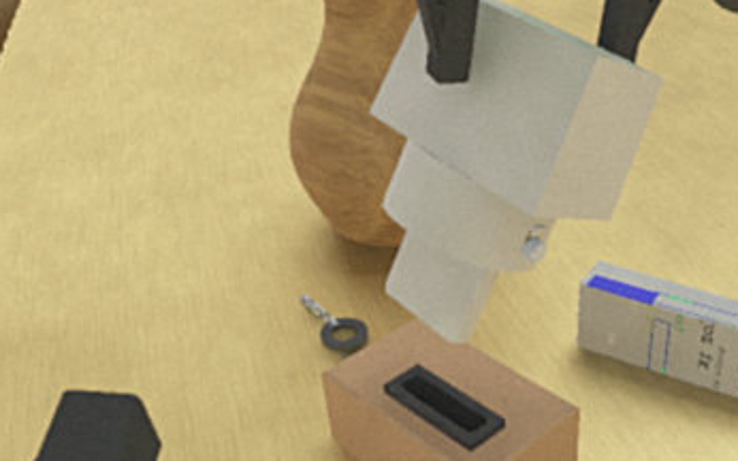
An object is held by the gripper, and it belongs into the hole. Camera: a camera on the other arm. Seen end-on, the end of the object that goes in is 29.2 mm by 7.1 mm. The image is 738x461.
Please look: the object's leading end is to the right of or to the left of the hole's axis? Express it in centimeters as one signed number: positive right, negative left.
-0.3

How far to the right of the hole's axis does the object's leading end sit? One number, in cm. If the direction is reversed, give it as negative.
-0.3

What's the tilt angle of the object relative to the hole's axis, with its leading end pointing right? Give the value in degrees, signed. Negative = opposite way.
-25

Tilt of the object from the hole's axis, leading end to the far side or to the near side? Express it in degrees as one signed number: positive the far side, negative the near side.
-12

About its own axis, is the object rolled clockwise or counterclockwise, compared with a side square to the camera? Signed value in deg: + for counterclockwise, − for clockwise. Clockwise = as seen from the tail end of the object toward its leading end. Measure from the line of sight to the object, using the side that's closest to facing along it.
-36

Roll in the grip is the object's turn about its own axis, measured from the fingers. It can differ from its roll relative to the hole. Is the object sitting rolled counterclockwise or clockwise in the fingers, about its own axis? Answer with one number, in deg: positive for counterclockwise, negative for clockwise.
21

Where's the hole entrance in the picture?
(442, 400)

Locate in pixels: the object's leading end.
(425, 315)

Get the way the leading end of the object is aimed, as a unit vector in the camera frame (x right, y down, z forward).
[-0.39, 0.89, 0.22]

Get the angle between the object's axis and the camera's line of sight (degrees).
68°

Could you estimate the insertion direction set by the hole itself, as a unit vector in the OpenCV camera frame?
[0.00, 0.88, 0.48]

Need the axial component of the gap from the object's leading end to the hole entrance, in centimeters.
3.0 cm

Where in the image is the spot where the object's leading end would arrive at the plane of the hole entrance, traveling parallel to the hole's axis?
(431, 400)
